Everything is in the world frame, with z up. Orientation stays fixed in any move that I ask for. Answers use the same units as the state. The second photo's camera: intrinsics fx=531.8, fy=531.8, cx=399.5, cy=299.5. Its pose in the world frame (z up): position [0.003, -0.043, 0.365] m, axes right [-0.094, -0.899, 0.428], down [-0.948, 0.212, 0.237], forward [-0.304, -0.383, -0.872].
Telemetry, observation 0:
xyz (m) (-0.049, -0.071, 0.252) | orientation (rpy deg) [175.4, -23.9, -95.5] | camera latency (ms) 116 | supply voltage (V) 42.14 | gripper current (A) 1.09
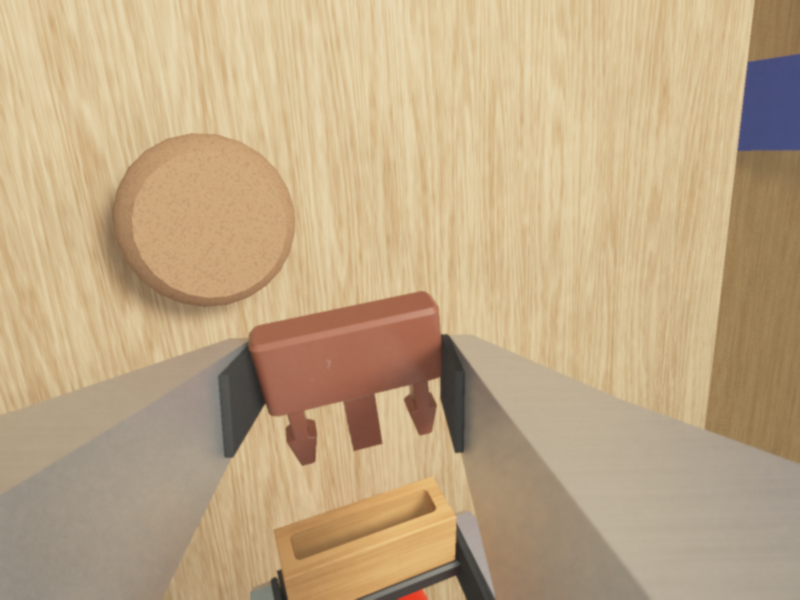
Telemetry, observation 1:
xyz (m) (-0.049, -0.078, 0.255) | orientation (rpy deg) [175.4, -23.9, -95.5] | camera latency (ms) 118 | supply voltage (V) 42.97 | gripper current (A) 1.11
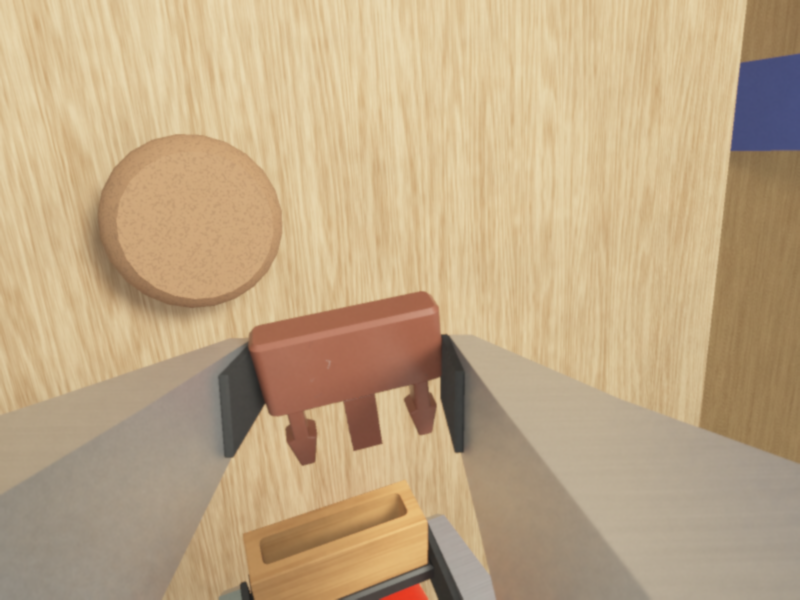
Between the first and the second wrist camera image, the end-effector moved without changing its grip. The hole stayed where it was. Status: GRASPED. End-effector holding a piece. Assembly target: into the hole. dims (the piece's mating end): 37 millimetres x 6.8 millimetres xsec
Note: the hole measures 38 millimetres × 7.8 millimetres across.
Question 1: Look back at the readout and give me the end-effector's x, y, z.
(-0.049, -0.078, 0.255)
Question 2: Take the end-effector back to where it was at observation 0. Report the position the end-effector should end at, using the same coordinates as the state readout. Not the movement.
(-0.049, -0.071, 0.252)
